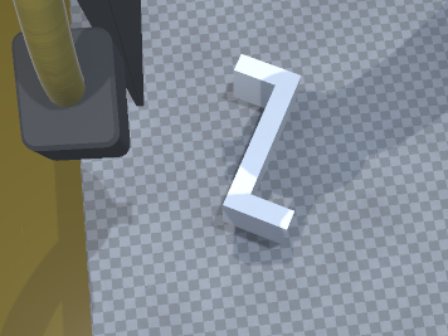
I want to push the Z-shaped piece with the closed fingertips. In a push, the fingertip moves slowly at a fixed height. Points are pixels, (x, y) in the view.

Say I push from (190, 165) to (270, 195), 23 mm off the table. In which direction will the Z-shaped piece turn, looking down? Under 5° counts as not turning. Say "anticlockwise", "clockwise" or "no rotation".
anticlockwise

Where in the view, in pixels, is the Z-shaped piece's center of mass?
(261, 149)

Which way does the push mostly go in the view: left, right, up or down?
right
